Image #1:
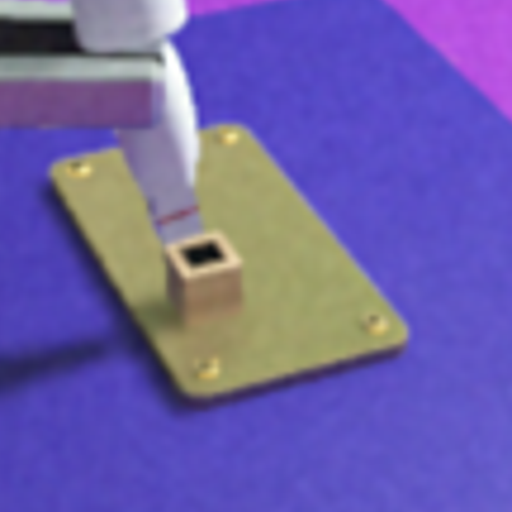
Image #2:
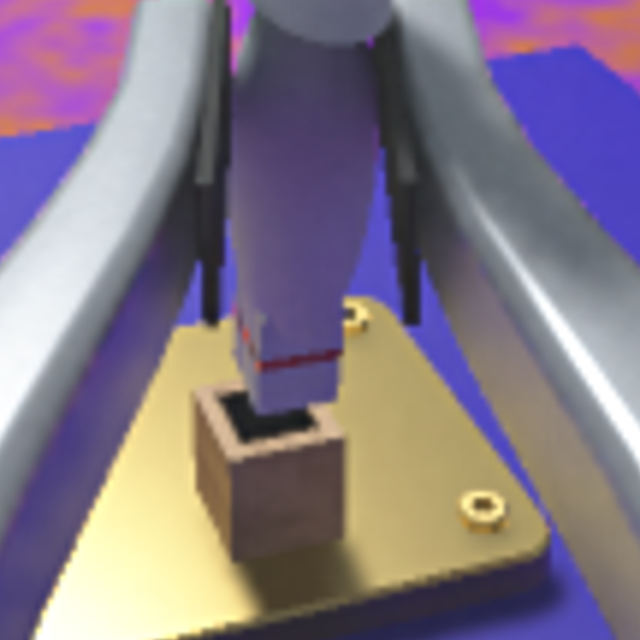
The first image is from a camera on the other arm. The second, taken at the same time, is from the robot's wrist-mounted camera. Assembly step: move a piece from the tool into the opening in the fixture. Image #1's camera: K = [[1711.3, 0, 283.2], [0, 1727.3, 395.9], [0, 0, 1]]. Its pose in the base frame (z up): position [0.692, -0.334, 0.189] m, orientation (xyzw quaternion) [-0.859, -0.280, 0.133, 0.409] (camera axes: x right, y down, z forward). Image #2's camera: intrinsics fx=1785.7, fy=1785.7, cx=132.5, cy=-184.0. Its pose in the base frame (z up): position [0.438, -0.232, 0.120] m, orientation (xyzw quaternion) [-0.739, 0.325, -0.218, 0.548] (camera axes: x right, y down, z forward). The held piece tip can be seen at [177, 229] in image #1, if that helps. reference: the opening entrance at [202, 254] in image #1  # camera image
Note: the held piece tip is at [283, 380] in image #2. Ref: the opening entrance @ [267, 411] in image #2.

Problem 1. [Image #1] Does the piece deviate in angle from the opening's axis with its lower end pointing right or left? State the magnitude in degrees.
8° right

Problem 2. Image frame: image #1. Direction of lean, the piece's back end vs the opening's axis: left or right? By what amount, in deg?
8° left

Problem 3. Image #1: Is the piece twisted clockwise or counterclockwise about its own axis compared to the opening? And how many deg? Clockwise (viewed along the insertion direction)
Hard to tell from this view: probably between 25° clockwise and 3° counterclockwise. I'd look again from closer, or from another side.

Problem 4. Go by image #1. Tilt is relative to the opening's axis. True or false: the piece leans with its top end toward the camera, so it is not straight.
True

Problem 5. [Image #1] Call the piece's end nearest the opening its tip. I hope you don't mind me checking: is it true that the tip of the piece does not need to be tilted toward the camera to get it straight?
No

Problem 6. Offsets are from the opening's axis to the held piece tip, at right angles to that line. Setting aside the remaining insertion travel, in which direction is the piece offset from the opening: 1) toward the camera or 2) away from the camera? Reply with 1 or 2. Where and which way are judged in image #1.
1

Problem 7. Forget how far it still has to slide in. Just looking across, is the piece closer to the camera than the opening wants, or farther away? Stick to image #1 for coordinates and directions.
closer

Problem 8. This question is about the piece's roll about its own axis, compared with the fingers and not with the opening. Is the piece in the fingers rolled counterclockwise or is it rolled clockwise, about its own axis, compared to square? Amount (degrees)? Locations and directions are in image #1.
Unclear from this view: somewhere between 6° clockwise and 22° counterclockwise. I'd look again from closer, or from another side.
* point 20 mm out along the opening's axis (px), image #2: [264, 206]
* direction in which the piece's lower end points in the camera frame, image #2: [-0.02, 0.90, 0.44]
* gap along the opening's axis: 6.1 mm
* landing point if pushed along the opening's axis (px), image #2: [284, 442]
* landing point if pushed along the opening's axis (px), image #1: [178, 260]

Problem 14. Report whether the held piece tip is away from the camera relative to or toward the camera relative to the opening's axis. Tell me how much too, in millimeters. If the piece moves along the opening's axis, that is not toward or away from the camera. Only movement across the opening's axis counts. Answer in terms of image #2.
4.1 mm toward

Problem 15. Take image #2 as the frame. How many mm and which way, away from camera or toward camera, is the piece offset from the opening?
4.1 mm toward the camera.

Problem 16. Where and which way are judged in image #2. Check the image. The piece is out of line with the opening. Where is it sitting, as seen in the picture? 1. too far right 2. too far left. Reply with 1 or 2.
1
